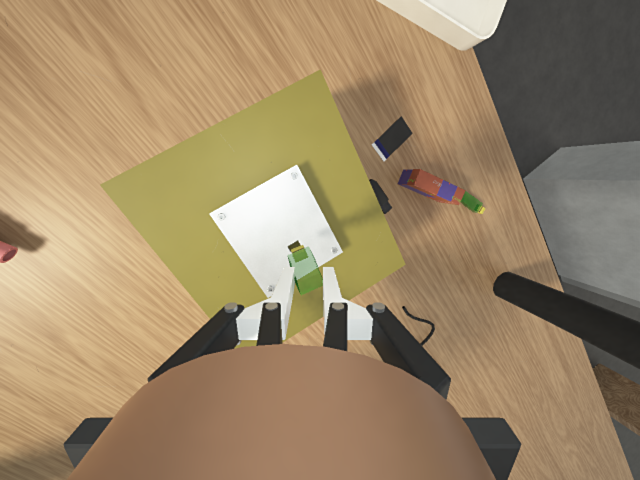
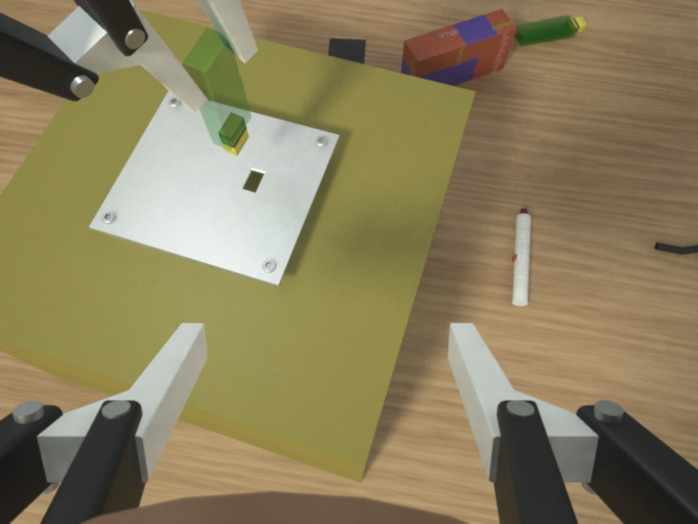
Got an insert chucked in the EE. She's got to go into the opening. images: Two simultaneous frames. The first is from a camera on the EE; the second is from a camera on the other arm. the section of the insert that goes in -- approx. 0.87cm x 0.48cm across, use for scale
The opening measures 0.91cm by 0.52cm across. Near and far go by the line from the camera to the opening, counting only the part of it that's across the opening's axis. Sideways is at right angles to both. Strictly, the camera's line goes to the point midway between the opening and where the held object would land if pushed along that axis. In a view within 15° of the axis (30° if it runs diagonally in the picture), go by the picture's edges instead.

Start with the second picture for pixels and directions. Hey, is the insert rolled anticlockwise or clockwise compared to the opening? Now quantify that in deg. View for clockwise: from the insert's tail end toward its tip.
7° clockwise
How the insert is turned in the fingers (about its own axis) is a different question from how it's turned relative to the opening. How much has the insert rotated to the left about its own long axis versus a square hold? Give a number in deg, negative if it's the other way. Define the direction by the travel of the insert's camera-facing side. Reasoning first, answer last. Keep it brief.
Across its tip, its midline runs from (231, 142) to (243, 146)
Square in the fingers, that would run from (232, 140) to (241, 148)
So it's rolled about 20° to the right
So: -20
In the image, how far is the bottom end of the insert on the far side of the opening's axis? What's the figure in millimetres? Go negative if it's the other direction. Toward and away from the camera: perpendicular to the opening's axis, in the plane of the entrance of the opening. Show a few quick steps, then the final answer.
The second picture: tip at (237, 144), opening at (253, 180)
The first picture: tip at (298, 250), opening at (294, 246)
Let g be the gap along the axis, d the offset away from the second picture's camera, and s the offset to the right in the second picture
s ≈ -1.9 mm
In the second picture it looks 13.3 mm out along the axis: 0.56 g + 0.83 d + 0.01 s = 13.3
In the first picture it looks 3.3 mm out along the axis: 0.31 g - 0.56 d + 0.77 s = 3.3
Solving: g = 20.0 mm, d = 2.6 mm
So: 2.6
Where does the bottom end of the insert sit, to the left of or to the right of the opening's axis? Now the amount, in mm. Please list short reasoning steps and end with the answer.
Tip at (237, 144), opening at (253, 180)
Gap along the axis ≈ 20.1 mm
Pushed straight in, it lands at (247, 176)
Its miss has a component of 5.1 px to the left
Scale that way ≈ 2.65 px/mm
Offset = 5.1 / 2.65 = 1.9 mm
So: 1.9 mm left
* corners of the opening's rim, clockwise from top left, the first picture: (287, 246), (298, 240), (301, 246), (291, 252)
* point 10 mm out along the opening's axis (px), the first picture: (296, 250)
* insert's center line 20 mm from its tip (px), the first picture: (302, 261)
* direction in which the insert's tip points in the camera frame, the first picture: [-0.20, -0.31, 0.93]
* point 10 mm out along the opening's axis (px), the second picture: (249, 165)
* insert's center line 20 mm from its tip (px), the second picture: (226, 110)
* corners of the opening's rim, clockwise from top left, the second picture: (251, 169), (264, 172), (255, 191), (242, 188)
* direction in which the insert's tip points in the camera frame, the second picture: [-0.01, 0.33, 0.94]
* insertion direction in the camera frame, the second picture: [0.00, 0.42, 0.91]
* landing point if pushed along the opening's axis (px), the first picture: (293, 242)
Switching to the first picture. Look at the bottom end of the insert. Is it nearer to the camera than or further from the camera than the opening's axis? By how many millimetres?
3.0 mm nearer
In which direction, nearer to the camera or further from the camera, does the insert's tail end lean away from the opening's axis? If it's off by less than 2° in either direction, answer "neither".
further
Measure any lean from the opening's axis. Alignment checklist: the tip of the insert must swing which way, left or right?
left
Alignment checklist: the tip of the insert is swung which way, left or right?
right
